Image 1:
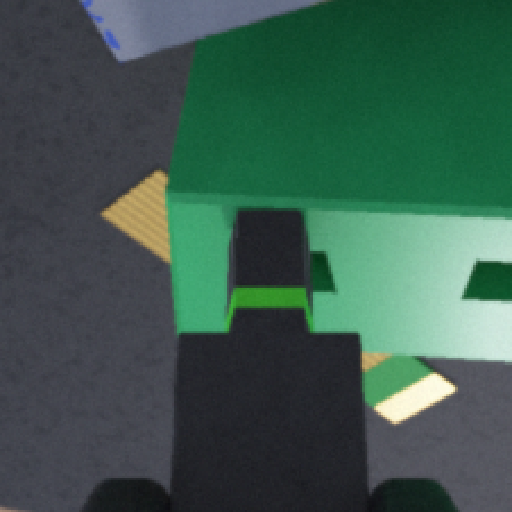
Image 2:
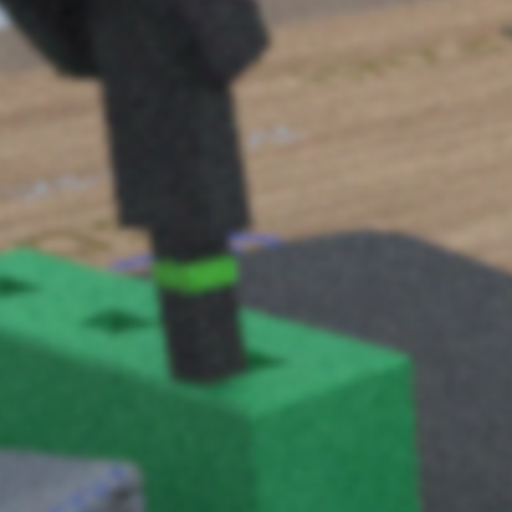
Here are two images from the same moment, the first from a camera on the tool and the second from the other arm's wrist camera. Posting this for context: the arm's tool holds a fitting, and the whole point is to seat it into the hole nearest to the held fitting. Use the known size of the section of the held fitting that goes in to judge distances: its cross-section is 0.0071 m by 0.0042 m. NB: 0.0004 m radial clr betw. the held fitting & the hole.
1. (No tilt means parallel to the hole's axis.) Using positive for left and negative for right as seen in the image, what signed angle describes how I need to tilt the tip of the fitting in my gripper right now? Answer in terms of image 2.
3.2°

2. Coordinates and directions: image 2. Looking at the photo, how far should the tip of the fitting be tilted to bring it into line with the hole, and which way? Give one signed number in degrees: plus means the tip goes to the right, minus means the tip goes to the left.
-3.2°

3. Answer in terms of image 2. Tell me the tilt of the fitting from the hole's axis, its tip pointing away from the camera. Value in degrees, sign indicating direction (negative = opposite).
-3.9

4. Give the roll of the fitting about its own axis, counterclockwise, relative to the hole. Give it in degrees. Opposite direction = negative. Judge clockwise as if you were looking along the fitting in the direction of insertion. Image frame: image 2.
-1.0

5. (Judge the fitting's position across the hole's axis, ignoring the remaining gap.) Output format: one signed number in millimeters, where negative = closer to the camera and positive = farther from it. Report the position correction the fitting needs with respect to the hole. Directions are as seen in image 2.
4.9
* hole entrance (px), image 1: (291, 270)
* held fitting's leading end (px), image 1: (269, 226)
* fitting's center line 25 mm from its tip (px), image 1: (269, 481)
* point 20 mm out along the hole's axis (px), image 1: (271, 465)
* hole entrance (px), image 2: (243, 361)
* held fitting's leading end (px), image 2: (205, 376)
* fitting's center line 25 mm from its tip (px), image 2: (167, 100)
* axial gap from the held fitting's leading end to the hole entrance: 0.4 mm
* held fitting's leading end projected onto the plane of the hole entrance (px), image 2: (206, 381)
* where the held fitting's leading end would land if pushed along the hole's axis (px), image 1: (269, 223)
